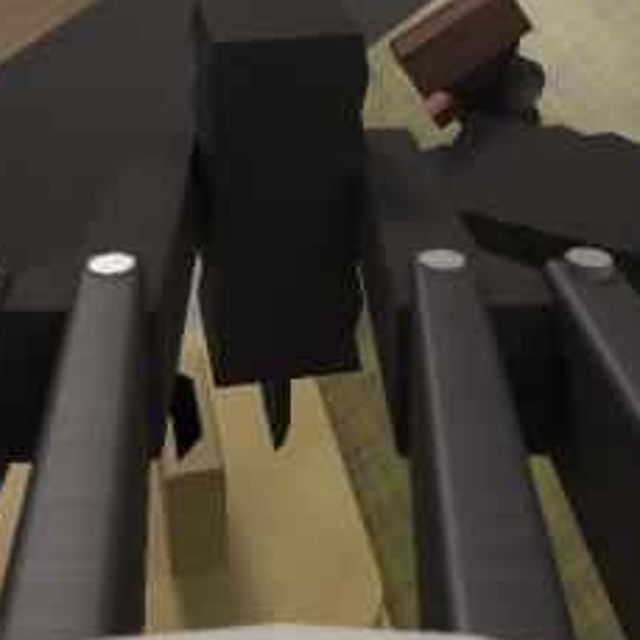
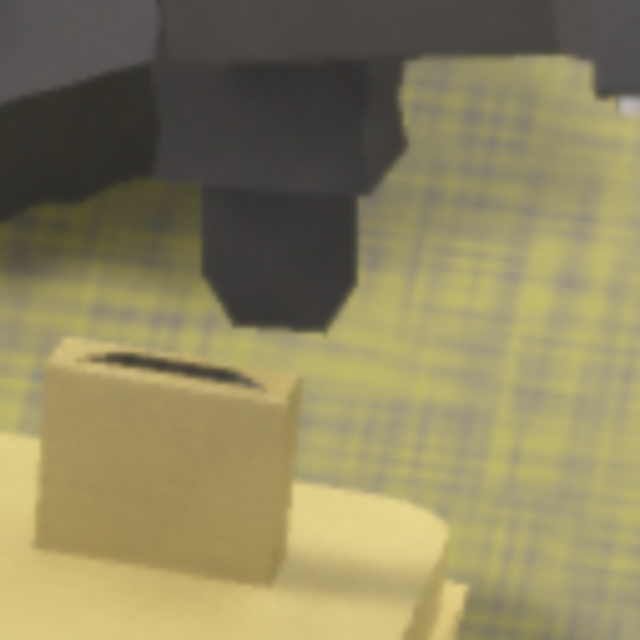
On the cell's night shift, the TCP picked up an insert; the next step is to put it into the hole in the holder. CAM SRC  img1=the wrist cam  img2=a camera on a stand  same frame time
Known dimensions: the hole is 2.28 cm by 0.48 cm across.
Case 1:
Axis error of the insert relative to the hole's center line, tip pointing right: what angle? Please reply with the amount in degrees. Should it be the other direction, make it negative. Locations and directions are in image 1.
-1
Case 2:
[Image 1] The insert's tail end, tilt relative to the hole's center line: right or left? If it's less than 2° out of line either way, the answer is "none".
none
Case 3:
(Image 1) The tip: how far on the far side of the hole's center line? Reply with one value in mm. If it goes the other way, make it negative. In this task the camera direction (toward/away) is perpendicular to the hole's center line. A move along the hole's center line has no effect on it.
-7.2
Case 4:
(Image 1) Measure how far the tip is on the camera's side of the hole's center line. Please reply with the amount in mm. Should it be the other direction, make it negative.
+7.2
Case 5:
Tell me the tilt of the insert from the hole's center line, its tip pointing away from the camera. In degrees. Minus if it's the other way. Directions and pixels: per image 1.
-6
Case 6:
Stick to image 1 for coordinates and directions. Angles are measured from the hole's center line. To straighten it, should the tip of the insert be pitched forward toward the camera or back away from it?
The tip should be pitched back away from the camera.
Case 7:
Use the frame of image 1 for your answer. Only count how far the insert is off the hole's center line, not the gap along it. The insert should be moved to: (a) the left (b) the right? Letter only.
a
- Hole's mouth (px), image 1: [184, 408]
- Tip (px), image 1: [274, 428]
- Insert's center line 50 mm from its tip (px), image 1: [274, 149]
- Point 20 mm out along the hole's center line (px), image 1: [178, 314]
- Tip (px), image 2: [281, 328]
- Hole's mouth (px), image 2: [175, 367]
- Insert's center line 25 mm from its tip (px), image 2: [282, 108]
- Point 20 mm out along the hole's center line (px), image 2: [190, 193]
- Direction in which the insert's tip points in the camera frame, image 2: [-0.02, 0.88, 0.48]
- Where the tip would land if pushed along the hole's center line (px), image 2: [280, 342]
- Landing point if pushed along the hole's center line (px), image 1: [274, 436]
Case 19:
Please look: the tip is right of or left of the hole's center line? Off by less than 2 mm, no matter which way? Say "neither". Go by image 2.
Right
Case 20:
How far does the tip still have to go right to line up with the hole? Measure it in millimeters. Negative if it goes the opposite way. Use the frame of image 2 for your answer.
-11.5
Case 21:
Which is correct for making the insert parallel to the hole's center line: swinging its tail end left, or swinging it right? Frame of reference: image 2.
Right
